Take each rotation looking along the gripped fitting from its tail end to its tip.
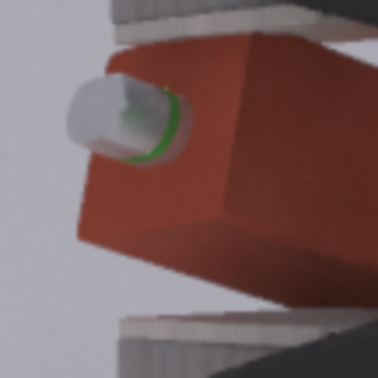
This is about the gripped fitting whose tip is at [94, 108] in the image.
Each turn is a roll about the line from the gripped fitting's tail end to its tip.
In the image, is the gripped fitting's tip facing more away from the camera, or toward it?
Toward
